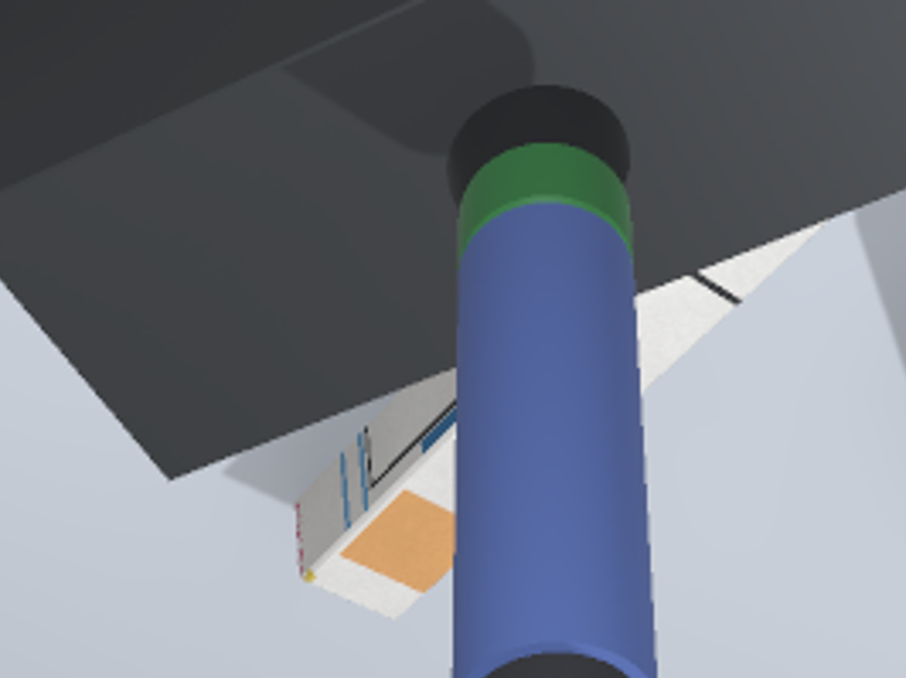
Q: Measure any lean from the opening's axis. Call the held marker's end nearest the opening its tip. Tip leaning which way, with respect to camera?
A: Away from the camera.

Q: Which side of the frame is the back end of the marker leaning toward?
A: Left

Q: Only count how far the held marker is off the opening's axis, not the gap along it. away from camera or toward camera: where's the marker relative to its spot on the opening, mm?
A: toward camera, 3.3 mm
